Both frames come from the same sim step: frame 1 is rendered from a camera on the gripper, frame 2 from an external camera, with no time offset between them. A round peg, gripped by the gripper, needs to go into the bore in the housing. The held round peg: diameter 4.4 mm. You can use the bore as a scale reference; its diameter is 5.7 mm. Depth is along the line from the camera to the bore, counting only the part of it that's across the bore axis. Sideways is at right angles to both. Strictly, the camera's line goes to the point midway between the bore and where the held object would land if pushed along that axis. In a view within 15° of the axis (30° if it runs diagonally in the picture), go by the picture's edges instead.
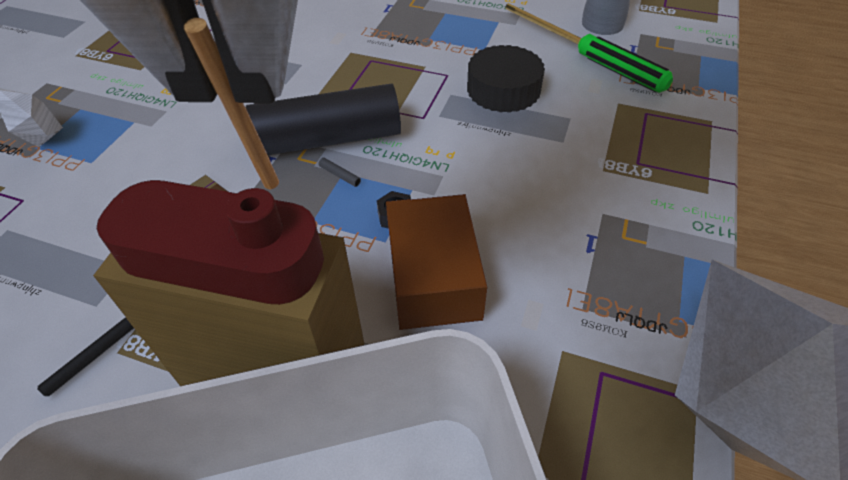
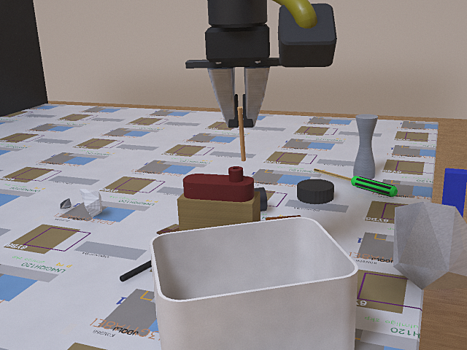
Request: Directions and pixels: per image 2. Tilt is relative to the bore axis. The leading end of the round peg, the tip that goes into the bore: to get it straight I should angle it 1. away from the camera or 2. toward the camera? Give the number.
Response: 2
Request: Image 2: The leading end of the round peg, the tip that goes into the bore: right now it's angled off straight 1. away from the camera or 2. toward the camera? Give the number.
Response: 1
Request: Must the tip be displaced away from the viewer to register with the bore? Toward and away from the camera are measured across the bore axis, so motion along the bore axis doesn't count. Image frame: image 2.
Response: No
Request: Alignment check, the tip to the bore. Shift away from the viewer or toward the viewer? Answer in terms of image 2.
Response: Toward
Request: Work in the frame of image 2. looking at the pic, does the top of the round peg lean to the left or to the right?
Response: left
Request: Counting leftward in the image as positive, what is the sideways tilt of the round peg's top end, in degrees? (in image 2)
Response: 2°
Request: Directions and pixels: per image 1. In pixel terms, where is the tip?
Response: (271, 182)
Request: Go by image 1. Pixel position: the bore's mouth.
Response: (249, 204)
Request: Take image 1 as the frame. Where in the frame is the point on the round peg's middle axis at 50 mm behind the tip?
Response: (203, 41)
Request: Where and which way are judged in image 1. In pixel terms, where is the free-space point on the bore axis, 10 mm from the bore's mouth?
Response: (240, 179)
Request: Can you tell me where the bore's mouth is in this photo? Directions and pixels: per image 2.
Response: (235, 168)
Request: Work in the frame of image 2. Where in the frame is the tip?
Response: (243, 160)
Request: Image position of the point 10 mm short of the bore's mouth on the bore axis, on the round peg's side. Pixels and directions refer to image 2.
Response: (235, 158)
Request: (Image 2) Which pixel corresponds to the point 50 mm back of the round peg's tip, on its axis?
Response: (240, 111)
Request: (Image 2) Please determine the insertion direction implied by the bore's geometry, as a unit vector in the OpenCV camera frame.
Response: [0.03, 0.95, 0.32]
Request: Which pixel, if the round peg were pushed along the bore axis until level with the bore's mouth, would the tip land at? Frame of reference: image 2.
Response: (243, 167)
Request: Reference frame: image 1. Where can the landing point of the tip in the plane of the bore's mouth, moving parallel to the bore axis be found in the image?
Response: (277, 201)
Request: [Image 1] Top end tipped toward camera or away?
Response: toward
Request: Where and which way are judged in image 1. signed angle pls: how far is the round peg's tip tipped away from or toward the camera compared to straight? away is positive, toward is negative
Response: +8°
